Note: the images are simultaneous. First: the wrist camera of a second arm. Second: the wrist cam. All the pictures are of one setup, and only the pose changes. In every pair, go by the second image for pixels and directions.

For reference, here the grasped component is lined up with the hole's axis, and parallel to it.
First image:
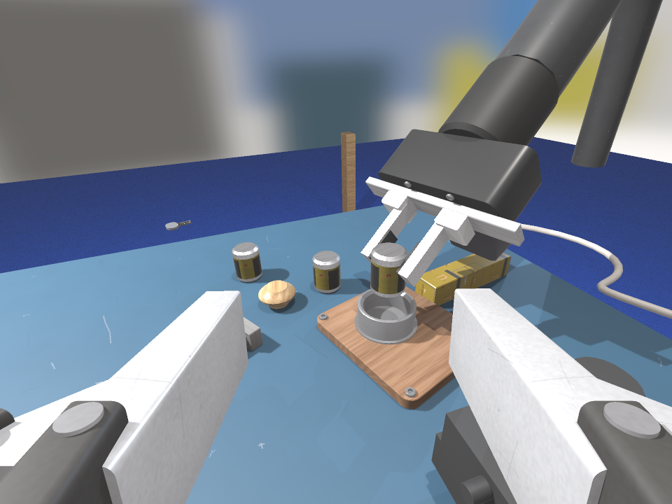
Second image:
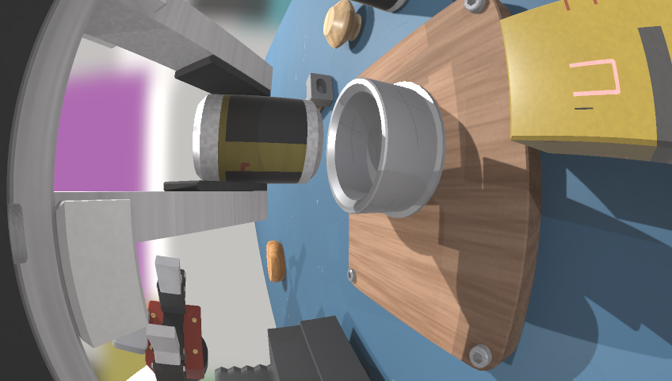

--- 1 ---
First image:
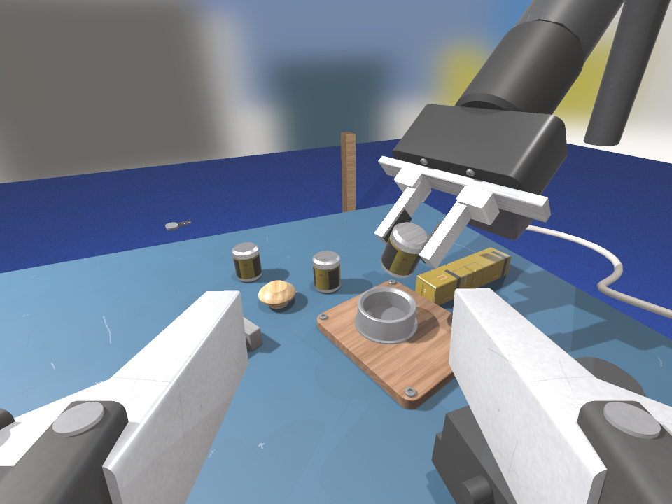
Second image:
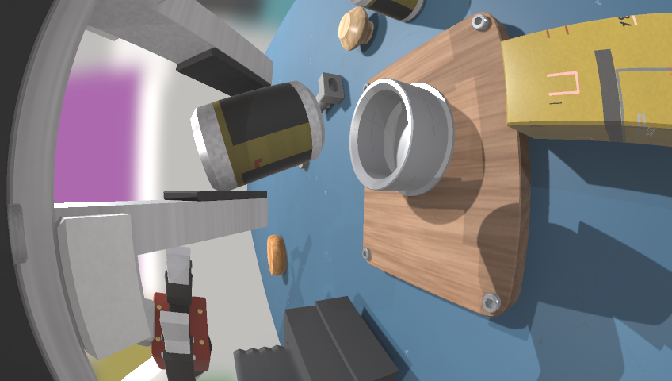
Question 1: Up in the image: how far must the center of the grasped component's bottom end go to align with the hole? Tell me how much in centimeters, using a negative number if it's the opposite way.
-0.20
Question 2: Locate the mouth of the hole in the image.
(374, 133)
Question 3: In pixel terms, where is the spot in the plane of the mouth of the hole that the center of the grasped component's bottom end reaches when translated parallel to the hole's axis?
(386, 129)

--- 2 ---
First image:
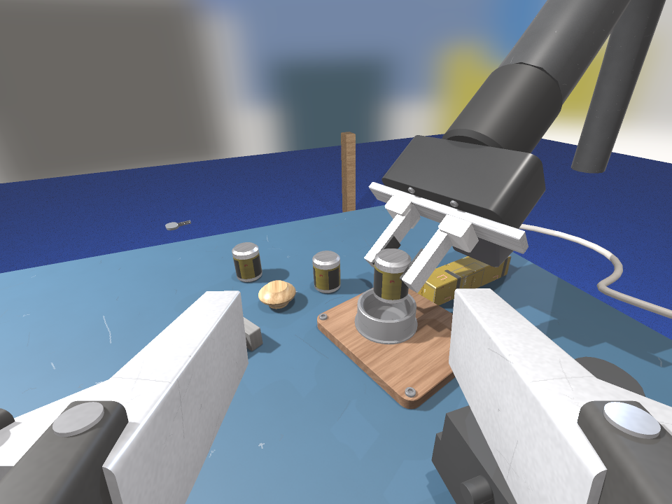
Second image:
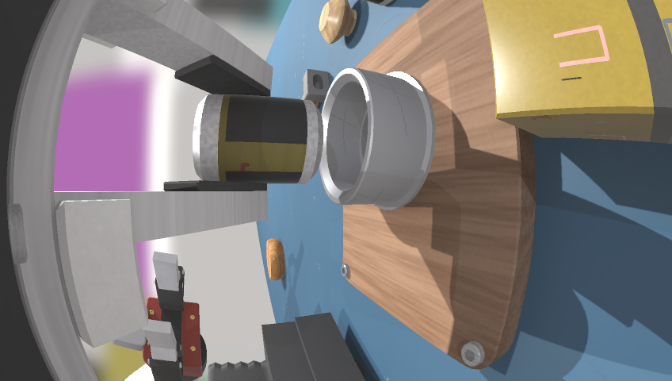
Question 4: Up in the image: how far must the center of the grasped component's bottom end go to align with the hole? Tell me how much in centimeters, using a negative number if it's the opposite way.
0.26
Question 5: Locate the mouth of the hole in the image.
(338, 135)
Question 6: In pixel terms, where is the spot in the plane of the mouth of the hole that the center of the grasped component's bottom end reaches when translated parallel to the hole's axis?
(338, 144)

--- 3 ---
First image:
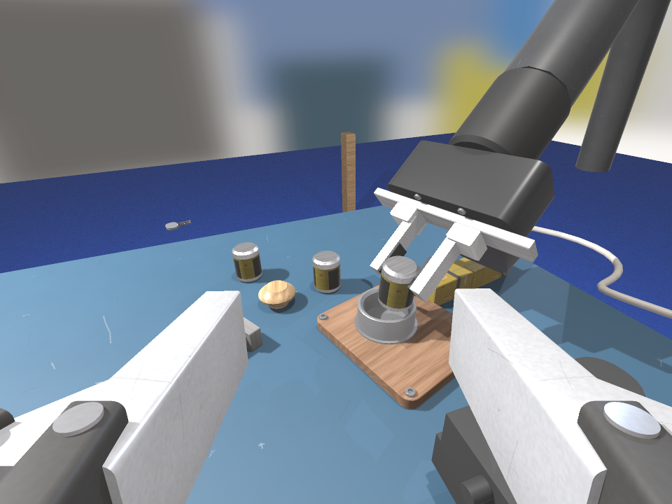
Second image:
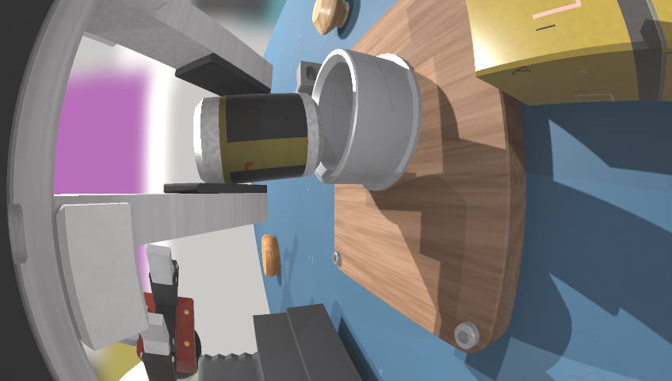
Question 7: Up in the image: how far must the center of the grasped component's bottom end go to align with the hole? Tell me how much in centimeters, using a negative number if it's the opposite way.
0.60
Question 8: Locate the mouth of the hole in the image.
(326, 115)
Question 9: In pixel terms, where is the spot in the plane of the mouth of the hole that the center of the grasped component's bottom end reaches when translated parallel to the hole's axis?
(326, 135)

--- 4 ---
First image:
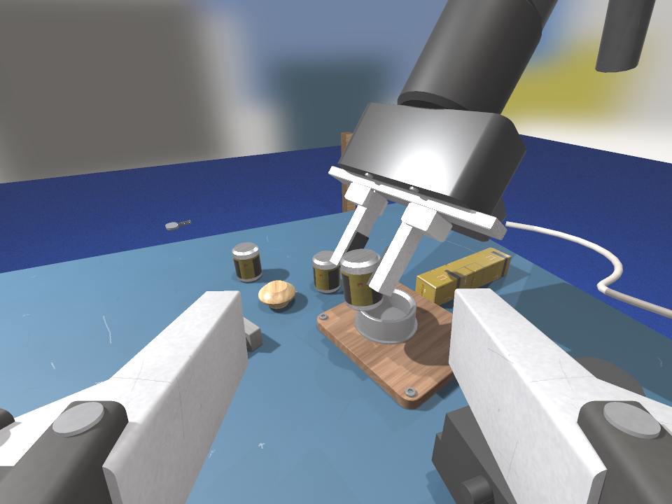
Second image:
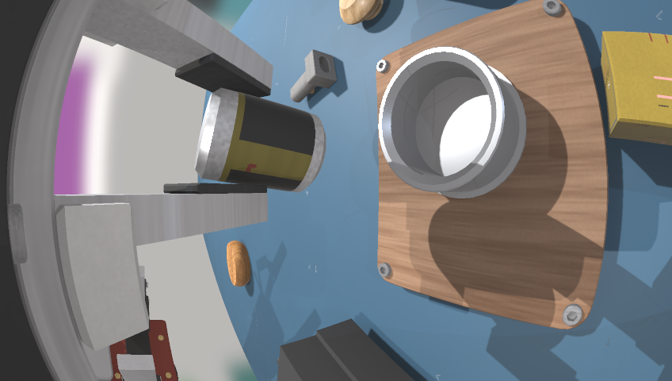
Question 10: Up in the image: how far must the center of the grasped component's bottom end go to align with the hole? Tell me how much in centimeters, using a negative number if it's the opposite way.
1.74
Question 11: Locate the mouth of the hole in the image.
(431, 115)
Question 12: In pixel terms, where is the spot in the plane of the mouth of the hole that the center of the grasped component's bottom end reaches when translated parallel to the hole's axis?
(359, 159)

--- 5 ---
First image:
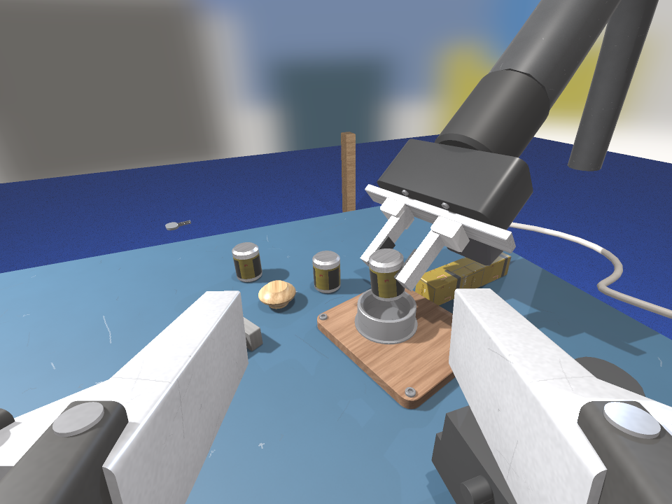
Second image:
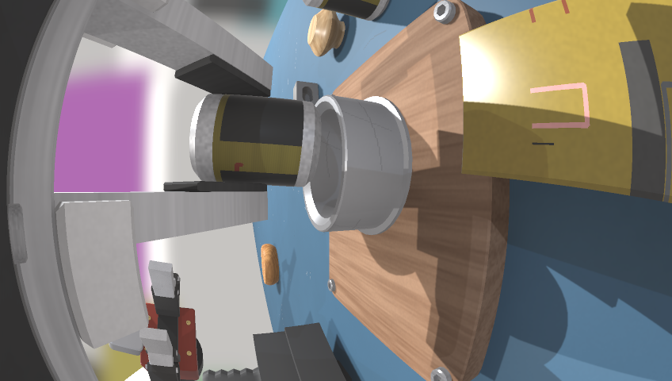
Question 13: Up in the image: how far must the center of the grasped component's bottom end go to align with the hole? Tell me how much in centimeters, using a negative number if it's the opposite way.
-0.51
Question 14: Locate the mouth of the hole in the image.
(317, 163)
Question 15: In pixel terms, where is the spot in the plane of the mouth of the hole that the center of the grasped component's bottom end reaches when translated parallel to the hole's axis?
(324, 145)
